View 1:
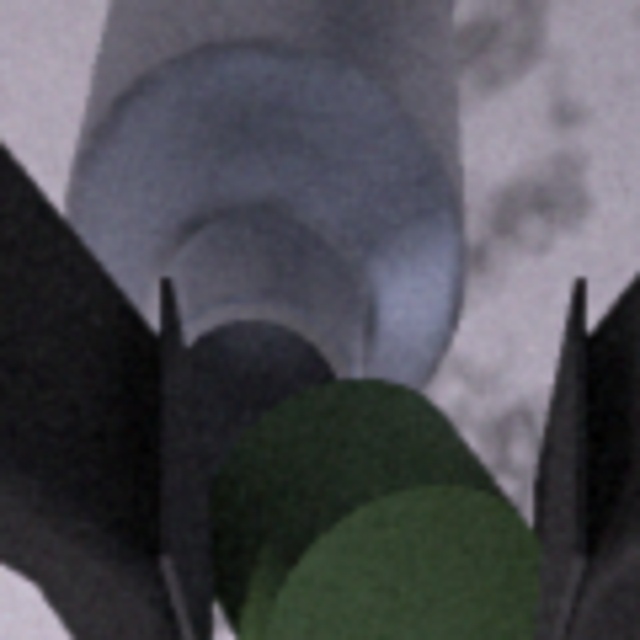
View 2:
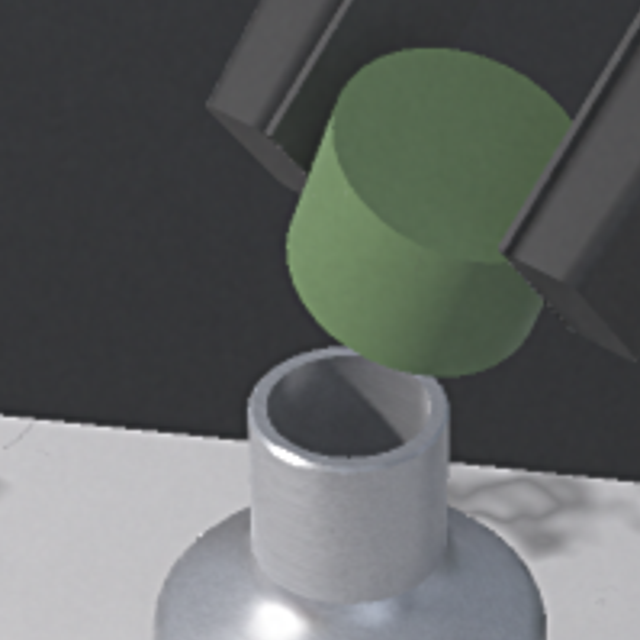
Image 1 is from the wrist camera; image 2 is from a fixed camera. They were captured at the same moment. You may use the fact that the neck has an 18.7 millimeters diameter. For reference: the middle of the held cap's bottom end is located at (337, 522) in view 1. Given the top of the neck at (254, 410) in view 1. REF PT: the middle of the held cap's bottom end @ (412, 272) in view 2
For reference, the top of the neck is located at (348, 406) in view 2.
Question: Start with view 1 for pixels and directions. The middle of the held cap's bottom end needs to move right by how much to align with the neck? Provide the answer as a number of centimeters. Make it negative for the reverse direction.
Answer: -0.73
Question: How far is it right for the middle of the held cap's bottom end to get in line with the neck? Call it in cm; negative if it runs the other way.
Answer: -0.73
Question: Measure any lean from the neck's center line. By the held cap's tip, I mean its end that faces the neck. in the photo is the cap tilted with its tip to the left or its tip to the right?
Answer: left
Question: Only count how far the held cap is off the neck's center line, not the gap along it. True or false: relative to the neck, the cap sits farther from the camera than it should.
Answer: False
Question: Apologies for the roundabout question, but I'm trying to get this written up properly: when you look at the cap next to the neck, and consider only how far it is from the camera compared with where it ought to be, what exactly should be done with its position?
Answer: Move it farther from the camera
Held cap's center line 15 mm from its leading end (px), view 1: (404, 626)
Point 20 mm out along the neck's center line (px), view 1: (244, 539)
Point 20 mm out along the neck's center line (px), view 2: (347, 225)
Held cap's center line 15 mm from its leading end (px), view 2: (460, 161)
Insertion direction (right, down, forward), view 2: [-0.02, 0.68, 0.73]
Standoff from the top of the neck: 1.82 cm
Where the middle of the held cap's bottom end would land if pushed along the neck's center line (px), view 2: (411, 436)
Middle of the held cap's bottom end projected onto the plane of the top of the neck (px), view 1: (339, 405)
